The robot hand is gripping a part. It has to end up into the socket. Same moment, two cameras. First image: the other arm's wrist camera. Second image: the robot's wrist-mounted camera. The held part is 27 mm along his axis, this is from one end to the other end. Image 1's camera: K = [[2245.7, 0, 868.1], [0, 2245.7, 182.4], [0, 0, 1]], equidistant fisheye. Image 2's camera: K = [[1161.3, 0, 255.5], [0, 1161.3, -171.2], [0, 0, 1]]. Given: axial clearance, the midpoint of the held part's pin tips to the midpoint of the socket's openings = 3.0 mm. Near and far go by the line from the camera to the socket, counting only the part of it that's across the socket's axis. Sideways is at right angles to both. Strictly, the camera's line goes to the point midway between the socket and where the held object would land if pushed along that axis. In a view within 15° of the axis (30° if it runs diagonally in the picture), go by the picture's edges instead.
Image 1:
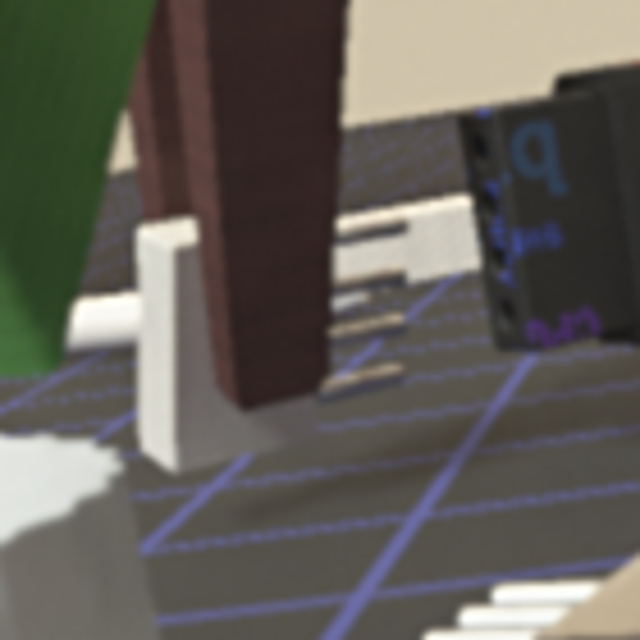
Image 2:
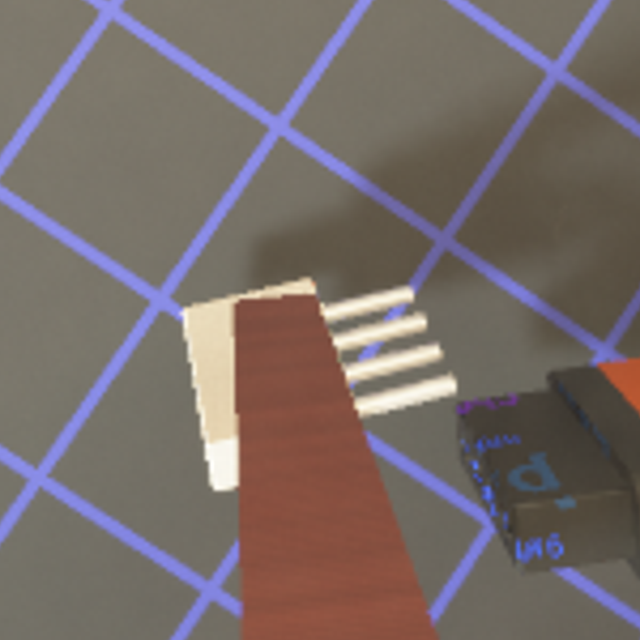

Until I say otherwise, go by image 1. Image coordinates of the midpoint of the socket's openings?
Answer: [493, 233]

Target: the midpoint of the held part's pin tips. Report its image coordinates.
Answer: [401, 300]

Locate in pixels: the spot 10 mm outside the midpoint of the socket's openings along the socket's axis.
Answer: [399, 254]

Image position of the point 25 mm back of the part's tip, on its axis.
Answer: [176, 347]

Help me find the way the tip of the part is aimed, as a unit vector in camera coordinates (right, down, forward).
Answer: [0.68, -0.14, 0.72]

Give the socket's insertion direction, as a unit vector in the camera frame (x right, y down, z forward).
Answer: [0.74, -0.17, 0.65]

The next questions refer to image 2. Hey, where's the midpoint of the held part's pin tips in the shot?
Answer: [431, 336]

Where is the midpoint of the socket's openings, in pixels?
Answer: [483, 481]

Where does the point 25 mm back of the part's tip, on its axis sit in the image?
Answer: [217, 388]

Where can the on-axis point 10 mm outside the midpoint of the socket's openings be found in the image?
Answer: [393, 495]

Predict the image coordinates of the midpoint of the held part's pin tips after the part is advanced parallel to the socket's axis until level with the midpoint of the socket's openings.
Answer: [457, 332]

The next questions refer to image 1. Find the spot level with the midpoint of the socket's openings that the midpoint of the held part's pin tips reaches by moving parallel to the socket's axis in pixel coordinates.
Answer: [427, 294]

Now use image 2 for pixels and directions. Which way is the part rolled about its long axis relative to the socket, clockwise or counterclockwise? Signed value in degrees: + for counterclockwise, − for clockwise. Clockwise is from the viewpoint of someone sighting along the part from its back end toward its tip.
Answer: -17

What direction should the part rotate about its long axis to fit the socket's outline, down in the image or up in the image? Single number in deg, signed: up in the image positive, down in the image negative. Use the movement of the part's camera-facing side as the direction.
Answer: 17

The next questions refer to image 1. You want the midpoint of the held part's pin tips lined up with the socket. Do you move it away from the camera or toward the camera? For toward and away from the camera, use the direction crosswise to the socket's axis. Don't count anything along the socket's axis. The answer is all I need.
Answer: Toward

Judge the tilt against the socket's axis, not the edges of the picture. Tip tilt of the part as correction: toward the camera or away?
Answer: As correction, the tip should be tilted 5° toward the camera.

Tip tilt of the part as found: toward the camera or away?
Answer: As found, the tip is tilted 5° away from the camera.
